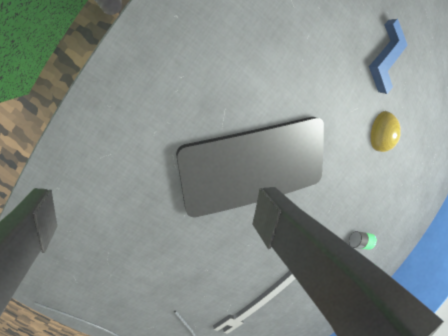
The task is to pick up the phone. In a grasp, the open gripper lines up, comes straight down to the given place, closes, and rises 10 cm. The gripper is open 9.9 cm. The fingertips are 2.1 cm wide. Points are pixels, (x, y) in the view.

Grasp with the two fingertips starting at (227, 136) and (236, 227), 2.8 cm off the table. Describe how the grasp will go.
The fingers miss it, and close on air.
